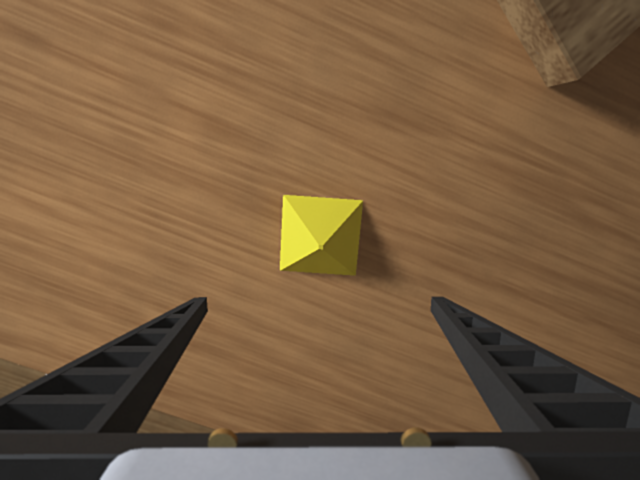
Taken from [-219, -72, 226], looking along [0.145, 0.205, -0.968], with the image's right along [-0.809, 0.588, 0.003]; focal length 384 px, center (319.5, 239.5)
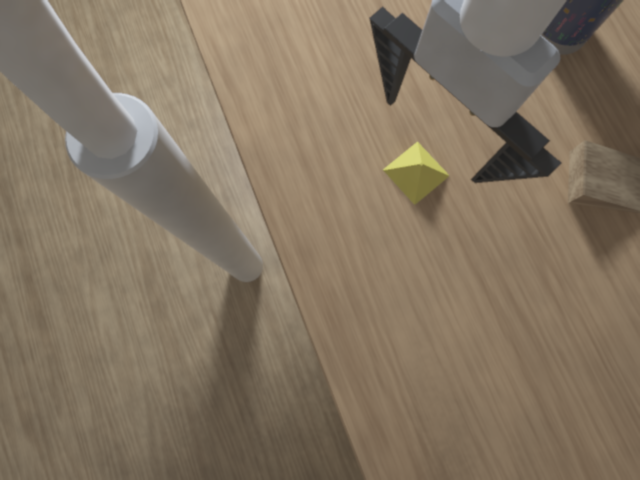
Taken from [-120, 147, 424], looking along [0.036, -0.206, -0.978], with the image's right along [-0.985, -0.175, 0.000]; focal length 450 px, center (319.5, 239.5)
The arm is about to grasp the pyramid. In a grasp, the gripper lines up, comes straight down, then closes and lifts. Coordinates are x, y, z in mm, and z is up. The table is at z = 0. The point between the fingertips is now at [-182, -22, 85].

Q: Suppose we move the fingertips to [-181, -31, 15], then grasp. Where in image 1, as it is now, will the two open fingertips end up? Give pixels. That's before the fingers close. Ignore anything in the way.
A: [230, 241] and [385, 241]

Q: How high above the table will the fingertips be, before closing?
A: 15 mm

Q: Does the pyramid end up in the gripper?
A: No.

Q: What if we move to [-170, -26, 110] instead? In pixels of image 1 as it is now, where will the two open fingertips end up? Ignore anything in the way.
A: [151, 345] and [414, 344]

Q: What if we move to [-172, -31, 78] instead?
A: [177, 293] and [392, 293]

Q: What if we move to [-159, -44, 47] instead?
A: [164, 264] and [344, 264]

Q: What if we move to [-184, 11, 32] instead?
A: [276, 306] and [437, 306]
